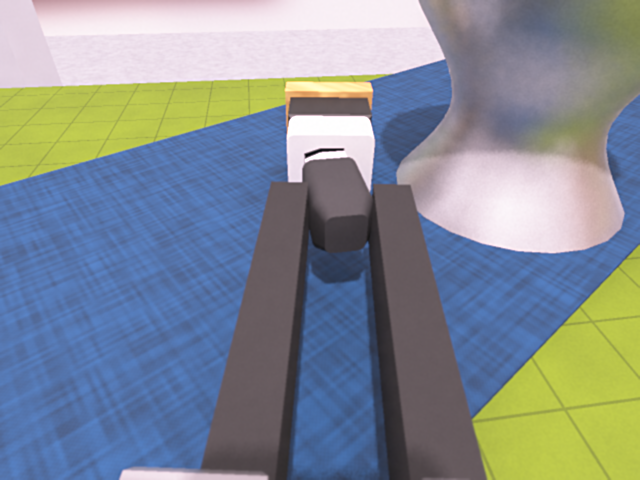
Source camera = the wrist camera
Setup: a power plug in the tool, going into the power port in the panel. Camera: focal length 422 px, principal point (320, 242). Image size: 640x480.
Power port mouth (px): (323, 165)
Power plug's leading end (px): (324, 169)
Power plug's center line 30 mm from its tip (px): (340, 216)
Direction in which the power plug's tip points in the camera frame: [-0.16, -0.63, 0.76]
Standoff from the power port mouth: 7.5 mm
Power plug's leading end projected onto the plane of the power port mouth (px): (324, 160)
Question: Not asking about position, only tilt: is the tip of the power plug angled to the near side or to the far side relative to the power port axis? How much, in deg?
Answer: Near side, 1°
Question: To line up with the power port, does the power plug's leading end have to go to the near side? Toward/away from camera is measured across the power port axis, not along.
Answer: No
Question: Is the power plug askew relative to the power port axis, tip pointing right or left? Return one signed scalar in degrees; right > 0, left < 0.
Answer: -9
